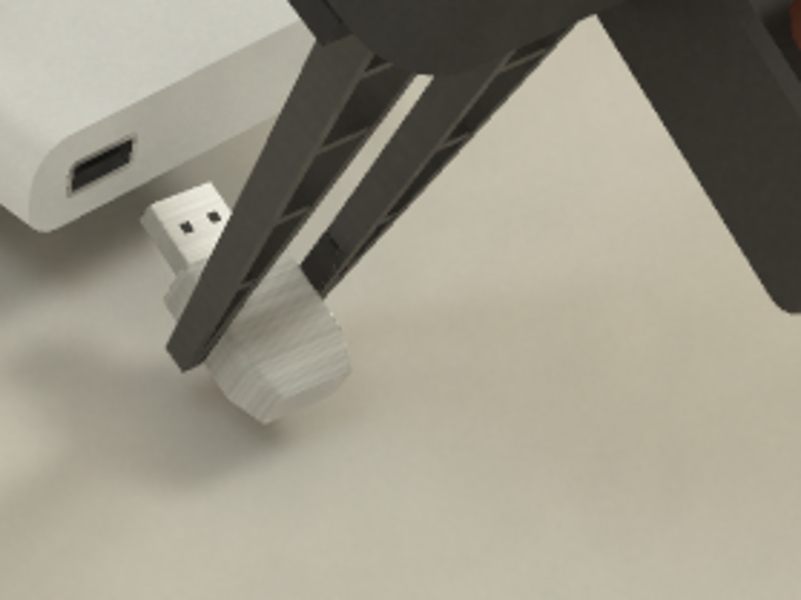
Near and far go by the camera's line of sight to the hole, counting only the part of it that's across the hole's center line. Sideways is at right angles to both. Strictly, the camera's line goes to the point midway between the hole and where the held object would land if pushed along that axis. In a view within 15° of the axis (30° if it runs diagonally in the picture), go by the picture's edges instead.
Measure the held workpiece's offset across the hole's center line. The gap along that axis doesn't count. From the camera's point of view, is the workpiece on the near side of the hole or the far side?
The far side.
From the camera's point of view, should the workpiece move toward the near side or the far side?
Toward the near side.
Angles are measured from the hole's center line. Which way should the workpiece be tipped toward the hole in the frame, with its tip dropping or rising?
dropping
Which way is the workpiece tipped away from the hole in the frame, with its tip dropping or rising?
rising
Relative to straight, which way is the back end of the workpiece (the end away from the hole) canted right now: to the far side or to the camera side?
Far side
